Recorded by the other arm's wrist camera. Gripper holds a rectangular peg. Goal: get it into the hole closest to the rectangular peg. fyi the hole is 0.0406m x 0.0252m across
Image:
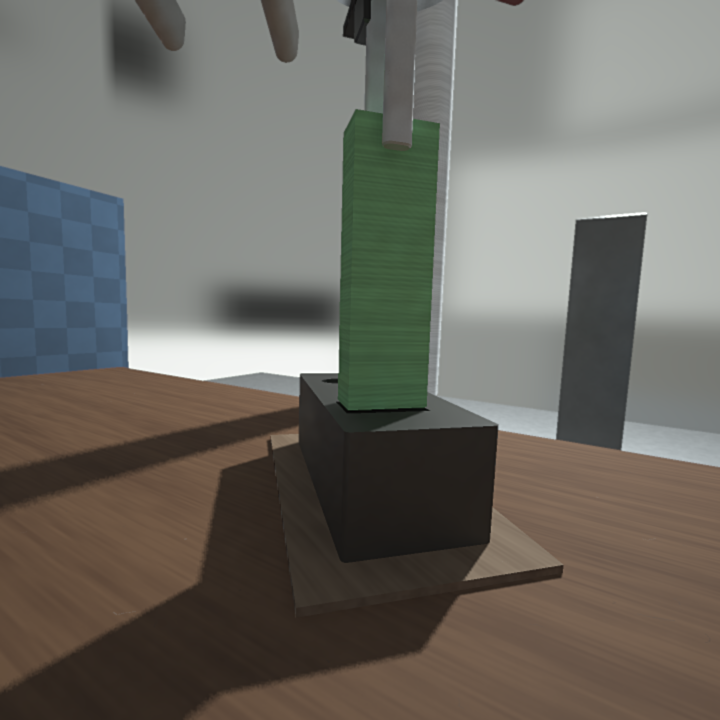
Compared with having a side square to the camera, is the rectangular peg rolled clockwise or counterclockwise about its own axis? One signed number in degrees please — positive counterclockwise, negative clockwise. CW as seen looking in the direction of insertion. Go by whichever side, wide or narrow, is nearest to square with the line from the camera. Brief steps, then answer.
Across its tip, its midline runs from (342, 404) to (417, 401)
Square to the camera, that would run from (341, 401) to (420, 404)
So it's rolled about 19° counterclockwise
Answer: 19

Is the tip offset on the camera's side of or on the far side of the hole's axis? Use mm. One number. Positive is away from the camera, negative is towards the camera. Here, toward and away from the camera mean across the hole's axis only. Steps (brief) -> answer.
Tip at (380, 403), hole at (381, 406)
Gap along the axis ≈ 1.6 mm
Pushed straight in, it lands at (380, 406)
Its miss has a component of 0.5 px towards the camera
Scale that way ≈ 0.46 px/mm
Offset = 0.5 / 0.46 = 1.1 mm
Answer: -1.1

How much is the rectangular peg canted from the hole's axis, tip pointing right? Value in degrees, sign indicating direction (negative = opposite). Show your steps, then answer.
Tip at (380, 403)
50 mm back along its center line: (384, 298)
If it were straight, that would be at (385, 298)
The difference has a component of 0.7 px left
At about 2.13 px/mm, that's 0.7 / 2.13 = 0.3 mm
Its upper end leans asin(0.3 / 50) = 0° that way
Answer: 0

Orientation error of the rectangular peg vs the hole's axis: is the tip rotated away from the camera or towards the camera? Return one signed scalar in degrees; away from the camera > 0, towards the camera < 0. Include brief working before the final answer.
If it were straight, the rectangular peg would be seen about 78° from end-on
It's seen about 77° from end-on
Its upper end leans 78 - 77 = 1° towards the camera, so its tip points away from the camera
Answer: 1

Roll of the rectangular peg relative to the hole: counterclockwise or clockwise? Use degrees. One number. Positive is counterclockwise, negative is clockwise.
0

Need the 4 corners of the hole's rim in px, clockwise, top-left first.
(335, 401), (410, 399), (430, 410), (346, 413)

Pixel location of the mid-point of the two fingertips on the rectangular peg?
(385, 160)

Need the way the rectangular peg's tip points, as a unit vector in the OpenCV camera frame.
[-0.03, 0.99, 0.11]

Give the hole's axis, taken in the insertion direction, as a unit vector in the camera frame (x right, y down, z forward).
[-0.03, 0.99, 0.11]

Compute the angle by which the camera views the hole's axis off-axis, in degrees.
77°

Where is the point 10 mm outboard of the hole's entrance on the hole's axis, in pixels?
(382, 385)

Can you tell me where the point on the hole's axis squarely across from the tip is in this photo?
(381, 402)

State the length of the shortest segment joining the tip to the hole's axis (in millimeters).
1.1 mm
